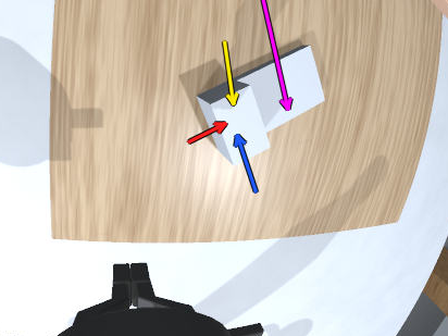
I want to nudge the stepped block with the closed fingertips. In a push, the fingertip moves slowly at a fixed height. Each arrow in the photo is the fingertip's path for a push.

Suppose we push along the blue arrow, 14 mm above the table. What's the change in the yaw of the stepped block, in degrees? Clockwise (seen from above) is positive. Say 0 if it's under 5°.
19
